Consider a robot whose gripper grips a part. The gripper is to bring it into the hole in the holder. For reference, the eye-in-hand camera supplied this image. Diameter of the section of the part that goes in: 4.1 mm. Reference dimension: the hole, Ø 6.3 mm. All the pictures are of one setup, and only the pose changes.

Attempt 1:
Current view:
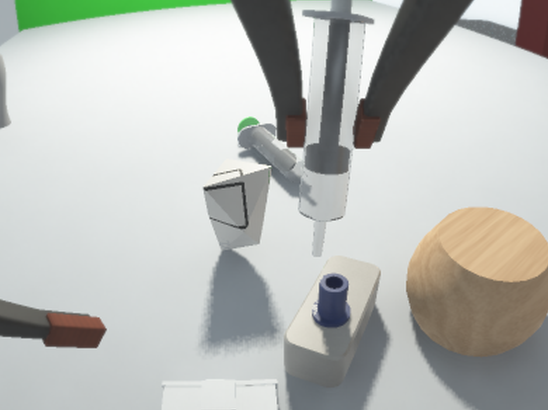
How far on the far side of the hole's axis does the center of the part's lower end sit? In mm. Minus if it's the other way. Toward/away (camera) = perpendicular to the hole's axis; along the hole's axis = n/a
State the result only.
3.7
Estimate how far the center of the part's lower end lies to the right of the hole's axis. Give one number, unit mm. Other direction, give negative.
-6.6
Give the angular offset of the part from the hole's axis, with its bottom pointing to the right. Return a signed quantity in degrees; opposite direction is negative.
-3
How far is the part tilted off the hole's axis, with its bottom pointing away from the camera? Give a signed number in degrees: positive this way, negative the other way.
-11
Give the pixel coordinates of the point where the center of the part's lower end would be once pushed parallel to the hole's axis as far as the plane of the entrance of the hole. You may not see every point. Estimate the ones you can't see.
[315, 273]
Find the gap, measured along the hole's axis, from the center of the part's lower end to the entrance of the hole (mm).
8.9 mm

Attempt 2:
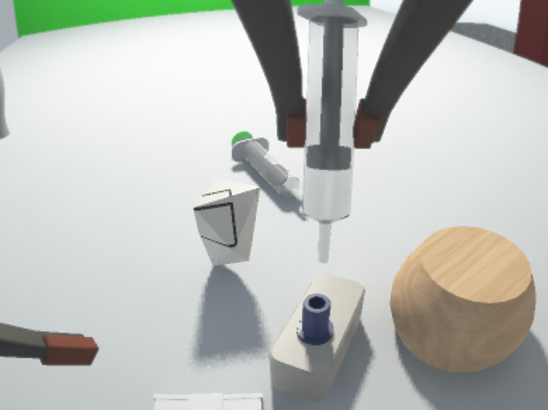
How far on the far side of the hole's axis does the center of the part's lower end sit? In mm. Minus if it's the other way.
-1.4
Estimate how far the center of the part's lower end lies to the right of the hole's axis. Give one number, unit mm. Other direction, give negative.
1.1
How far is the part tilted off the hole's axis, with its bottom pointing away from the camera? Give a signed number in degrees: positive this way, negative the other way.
-20
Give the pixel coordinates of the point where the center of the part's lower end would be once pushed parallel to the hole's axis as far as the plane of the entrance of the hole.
[319, 305]
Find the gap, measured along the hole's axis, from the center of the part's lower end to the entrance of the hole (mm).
21.3 mm

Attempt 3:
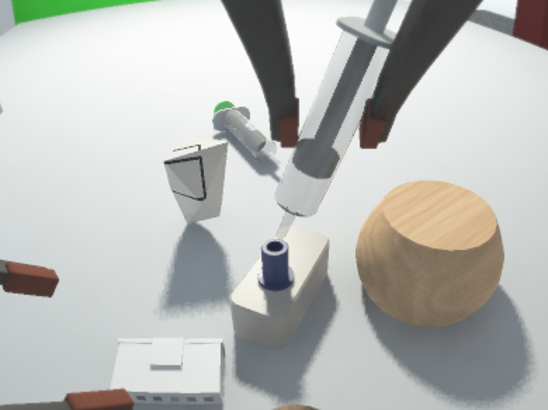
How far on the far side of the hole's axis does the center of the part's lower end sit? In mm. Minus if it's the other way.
-1.6
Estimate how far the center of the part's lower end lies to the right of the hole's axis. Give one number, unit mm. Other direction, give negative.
1.9
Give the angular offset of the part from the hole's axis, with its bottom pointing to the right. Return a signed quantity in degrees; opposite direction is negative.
-20
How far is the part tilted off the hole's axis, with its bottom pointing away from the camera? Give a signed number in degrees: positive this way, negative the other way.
2
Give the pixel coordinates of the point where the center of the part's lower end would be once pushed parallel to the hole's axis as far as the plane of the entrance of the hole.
[280, 249]
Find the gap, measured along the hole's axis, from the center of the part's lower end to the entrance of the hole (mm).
5.9 mm

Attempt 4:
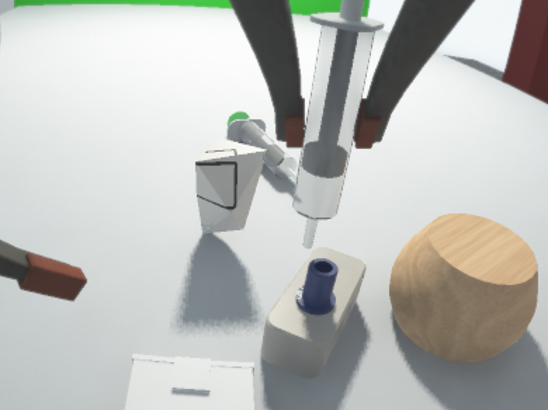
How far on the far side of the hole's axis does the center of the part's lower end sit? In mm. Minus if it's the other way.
8.2
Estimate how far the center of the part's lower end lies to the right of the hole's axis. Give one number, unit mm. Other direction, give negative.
-7.0
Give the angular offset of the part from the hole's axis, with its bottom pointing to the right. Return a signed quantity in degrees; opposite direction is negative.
0
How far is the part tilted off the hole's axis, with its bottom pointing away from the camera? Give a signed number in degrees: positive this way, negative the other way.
0
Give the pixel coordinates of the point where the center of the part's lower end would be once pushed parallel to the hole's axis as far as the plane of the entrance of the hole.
[306, 248]
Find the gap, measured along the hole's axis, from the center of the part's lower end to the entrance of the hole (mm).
1.0 mm

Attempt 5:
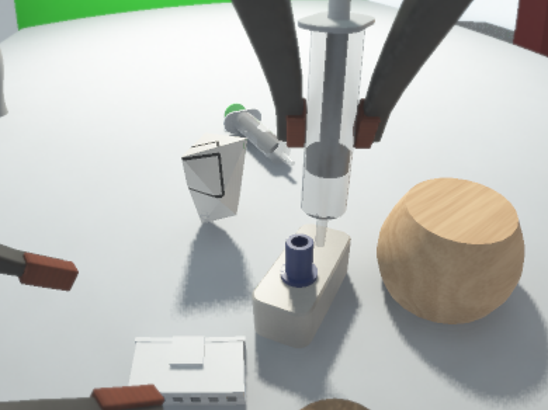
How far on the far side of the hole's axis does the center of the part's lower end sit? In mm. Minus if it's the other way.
-1.5
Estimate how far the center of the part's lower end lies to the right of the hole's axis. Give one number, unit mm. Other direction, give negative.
7.2
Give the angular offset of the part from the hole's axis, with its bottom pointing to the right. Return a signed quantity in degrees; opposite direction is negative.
-2
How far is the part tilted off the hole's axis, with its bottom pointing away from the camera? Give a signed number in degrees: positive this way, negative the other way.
0
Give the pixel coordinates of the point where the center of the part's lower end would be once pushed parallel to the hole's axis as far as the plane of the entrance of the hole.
[319, 244]
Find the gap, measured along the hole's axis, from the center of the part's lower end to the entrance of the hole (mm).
0.2 mm

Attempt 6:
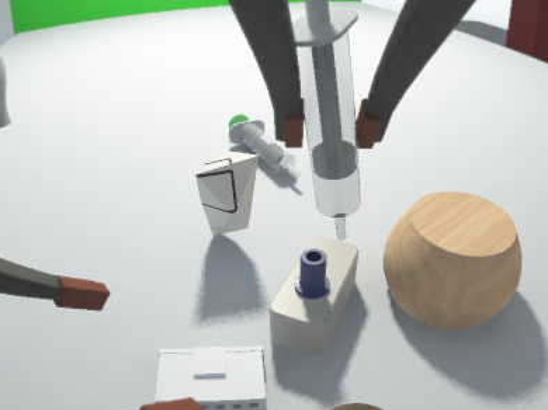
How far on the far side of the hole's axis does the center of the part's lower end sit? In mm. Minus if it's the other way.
-1.5
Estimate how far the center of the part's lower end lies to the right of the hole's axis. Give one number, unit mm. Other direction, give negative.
9.8
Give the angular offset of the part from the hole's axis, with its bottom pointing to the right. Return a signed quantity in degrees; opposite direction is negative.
8
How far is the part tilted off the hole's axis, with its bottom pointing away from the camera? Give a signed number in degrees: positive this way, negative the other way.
6
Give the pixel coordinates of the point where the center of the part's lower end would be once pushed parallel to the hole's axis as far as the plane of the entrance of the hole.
[339, 260]
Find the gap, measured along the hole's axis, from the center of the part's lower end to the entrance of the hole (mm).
11.2 mm

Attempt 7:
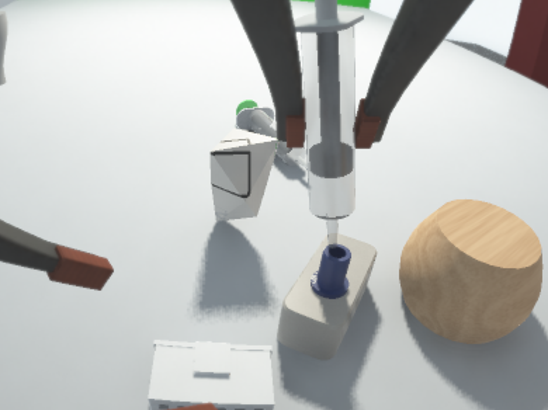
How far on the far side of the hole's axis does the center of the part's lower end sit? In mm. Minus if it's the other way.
2.6
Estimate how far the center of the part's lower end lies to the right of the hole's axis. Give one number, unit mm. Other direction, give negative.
-2.3
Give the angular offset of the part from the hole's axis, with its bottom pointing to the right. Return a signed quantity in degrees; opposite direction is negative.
11
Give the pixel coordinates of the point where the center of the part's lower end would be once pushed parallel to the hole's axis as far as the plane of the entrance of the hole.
[332, 246]
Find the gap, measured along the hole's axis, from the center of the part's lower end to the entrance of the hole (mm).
0.5 mm

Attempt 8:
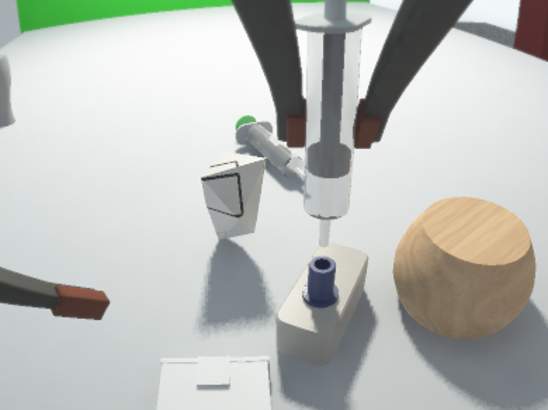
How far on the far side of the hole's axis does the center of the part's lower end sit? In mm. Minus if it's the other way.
0.0
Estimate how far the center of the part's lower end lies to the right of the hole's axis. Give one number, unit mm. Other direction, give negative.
0.0
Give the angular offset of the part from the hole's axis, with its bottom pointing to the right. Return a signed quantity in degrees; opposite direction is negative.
0
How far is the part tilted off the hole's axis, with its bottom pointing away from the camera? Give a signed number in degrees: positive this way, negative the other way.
0
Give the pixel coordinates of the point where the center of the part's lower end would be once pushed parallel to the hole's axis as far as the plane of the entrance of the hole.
[322, 264]
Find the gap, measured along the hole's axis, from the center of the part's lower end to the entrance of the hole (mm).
9.3 mm
